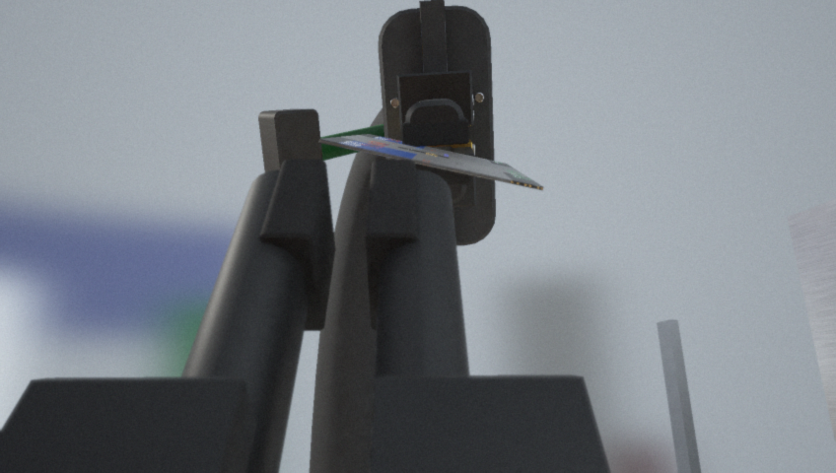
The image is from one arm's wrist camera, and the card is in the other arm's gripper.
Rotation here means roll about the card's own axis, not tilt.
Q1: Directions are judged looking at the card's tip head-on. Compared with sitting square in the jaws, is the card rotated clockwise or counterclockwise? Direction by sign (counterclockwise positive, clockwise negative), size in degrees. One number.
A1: -15

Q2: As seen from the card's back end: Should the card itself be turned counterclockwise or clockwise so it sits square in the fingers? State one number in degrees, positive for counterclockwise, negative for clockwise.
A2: -15

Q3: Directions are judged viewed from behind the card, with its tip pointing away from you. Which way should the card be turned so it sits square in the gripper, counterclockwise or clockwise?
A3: clockwise
